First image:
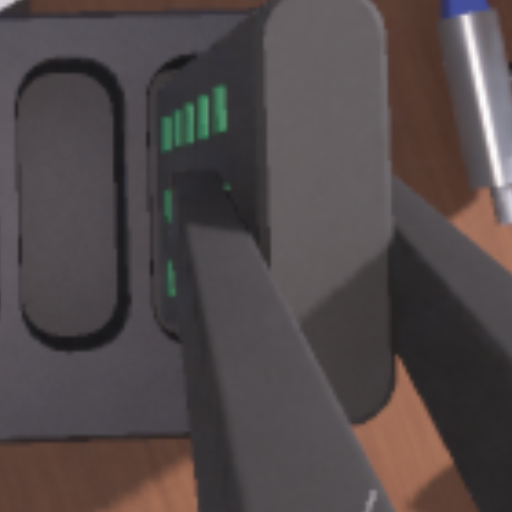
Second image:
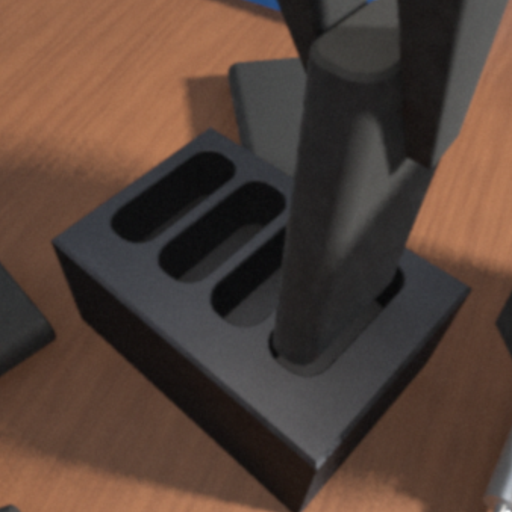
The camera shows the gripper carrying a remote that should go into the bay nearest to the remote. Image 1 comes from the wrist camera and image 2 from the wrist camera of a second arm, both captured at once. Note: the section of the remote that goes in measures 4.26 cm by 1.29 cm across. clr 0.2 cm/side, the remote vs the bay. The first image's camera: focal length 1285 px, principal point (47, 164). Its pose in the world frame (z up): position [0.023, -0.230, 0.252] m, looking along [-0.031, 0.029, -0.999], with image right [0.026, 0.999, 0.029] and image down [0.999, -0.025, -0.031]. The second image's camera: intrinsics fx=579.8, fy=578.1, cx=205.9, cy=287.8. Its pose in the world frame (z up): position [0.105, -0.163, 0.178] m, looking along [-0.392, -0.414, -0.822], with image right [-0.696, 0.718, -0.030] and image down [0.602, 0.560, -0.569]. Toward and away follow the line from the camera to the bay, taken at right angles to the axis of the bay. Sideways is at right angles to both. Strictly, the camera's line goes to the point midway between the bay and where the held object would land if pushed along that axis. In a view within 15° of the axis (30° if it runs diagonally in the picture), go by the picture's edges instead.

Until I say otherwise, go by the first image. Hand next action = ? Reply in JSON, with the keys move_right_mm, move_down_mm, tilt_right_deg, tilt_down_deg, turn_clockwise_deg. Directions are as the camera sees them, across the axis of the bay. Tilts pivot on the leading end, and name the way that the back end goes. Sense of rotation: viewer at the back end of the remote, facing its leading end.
{"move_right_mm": 1.0, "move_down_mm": -0.8, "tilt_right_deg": 0, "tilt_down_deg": 0, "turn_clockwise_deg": 0}
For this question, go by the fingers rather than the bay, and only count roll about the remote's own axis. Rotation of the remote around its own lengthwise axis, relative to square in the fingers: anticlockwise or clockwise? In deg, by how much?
0°
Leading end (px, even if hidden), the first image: (197, 205)
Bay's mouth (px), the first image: (203, 200)
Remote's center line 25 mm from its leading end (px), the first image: (223, 205)
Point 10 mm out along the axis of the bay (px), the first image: (213, 200)
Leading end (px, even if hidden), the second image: (334, 307)
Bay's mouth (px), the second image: (338, 308)
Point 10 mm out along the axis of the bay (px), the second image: (345, 287)
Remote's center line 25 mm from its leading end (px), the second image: (350, 250)
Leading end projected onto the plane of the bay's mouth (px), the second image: (334, 308)
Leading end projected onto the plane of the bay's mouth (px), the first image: (197, 205)
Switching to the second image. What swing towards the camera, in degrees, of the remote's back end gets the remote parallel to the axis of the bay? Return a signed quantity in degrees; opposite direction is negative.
0
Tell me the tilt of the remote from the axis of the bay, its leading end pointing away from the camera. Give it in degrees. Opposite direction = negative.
0
